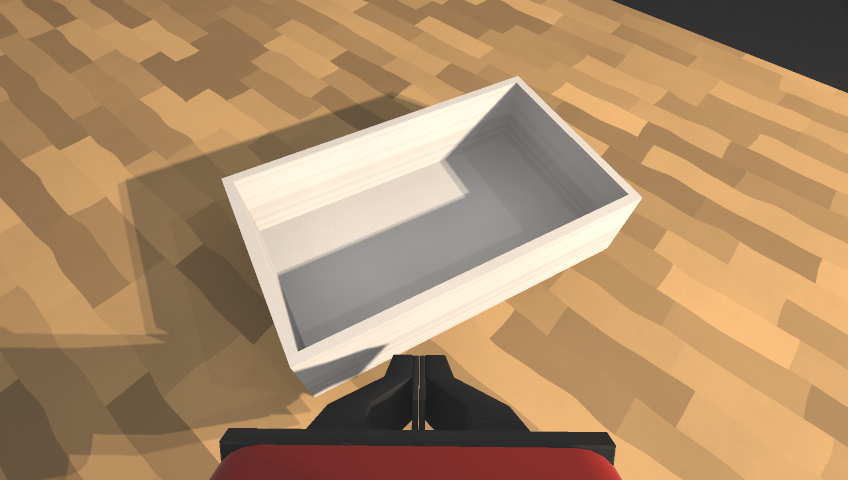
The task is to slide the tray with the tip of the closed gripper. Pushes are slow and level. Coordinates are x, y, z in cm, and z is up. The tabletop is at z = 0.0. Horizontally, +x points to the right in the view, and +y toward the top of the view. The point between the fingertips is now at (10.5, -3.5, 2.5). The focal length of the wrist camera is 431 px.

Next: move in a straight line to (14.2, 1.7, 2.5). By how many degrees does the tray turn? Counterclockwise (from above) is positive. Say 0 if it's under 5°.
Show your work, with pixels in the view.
The push goes from (419, 375) to (505, 253).
In the view, it goes mostly up.
The center of mass is at (429, 223). Projected to the push's height, it's at (429, 210).
The push's line passes right of the center of mass.
Pushing up, right of the center of mass, turns it counterclockwise.
Answer: 9

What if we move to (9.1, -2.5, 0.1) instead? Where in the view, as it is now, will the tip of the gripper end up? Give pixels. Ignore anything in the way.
(384, 368)

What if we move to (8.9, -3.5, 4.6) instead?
(370, 357)

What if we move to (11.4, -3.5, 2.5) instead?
(442, 375)

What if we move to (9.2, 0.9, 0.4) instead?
(390, 292)

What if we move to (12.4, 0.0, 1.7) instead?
(464, 297)
